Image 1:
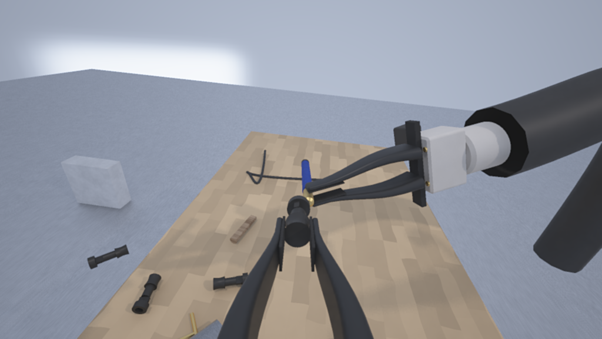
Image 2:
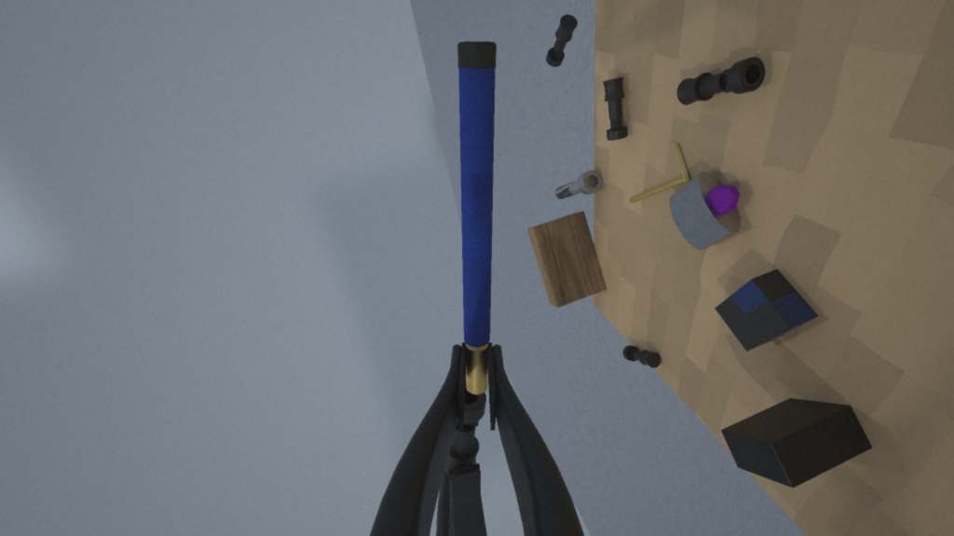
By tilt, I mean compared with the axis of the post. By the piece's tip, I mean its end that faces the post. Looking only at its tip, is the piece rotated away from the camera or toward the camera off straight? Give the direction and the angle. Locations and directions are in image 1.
Away from the camera, 4°
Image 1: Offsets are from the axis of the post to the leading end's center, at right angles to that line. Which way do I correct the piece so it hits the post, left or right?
right
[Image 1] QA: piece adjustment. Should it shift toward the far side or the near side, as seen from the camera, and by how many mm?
Far side, 3 mm
